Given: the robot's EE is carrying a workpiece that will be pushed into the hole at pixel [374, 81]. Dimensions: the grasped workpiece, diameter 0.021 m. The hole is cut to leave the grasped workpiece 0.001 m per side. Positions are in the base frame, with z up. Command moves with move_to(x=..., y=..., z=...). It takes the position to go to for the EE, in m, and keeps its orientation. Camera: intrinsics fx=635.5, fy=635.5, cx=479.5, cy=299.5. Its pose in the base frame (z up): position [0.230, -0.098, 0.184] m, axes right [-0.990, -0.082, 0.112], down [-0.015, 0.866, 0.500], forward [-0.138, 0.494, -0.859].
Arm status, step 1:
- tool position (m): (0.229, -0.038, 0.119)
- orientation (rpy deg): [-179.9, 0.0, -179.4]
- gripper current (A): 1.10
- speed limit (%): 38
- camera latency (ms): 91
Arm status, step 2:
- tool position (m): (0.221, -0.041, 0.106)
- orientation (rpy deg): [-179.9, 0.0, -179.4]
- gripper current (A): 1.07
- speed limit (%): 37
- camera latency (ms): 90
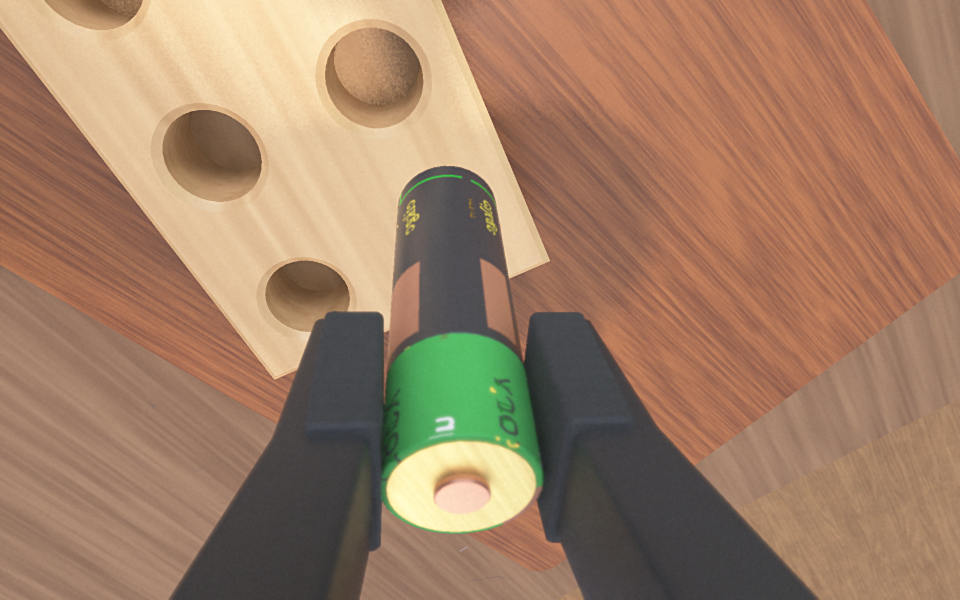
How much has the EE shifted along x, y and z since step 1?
(-0.008, -0.003, -0.013)
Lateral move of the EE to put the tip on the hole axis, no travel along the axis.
move_to(x=0.237, y=-0.061, z=0.106)
